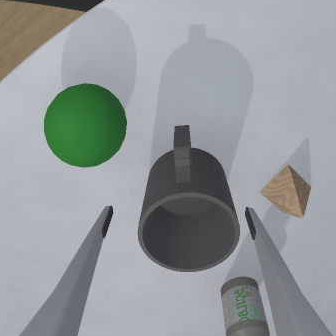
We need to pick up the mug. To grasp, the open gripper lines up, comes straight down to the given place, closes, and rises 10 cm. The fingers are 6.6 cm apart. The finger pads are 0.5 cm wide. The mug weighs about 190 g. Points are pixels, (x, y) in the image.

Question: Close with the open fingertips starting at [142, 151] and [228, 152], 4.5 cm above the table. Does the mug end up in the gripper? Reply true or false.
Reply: true
